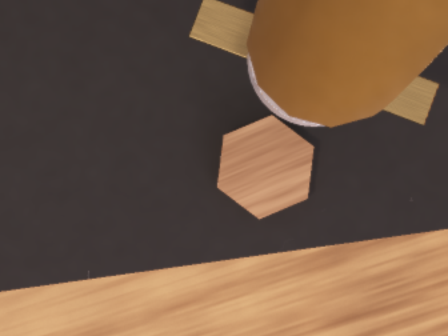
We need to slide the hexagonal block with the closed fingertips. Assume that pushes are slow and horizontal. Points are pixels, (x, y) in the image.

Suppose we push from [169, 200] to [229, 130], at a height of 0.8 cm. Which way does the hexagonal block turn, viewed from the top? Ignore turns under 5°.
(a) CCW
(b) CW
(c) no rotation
b
